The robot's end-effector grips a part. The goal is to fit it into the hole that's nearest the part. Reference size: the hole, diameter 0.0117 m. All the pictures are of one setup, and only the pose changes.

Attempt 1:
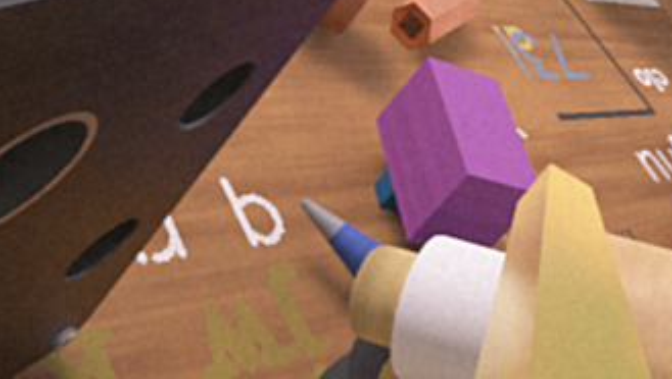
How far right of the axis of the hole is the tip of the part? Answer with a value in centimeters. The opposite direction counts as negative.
-0.2

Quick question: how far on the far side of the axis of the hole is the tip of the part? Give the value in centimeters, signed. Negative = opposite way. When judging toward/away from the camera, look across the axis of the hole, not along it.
0.2

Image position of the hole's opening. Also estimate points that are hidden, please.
(218, 95)

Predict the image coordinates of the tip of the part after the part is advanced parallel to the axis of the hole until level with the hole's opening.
(211, 108)

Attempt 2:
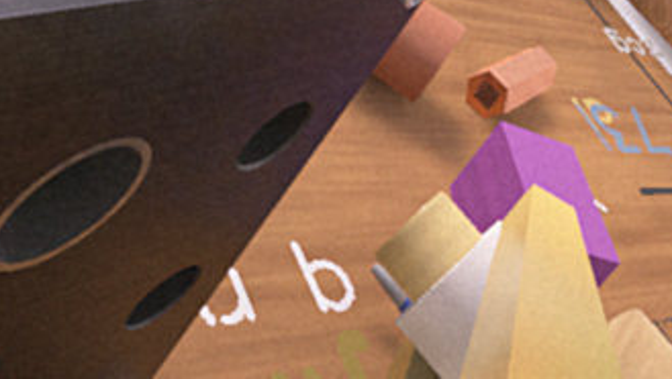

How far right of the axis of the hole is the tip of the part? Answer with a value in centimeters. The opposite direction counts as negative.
0.5

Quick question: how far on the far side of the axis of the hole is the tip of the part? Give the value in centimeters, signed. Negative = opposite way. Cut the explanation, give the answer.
-0.3

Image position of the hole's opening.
(276, 135)

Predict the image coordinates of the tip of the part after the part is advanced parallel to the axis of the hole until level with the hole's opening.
(302, 101)

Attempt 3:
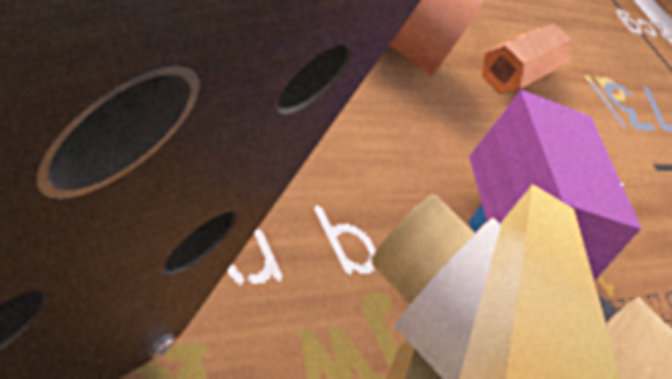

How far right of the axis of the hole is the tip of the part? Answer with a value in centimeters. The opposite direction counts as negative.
-0.4

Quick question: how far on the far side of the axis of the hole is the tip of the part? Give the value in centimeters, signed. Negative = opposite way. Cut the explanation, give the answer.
-0.1

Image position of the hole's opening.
(315, 79)

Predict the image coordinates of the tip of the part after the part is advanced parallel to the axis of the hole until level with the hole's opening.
(289, 98)
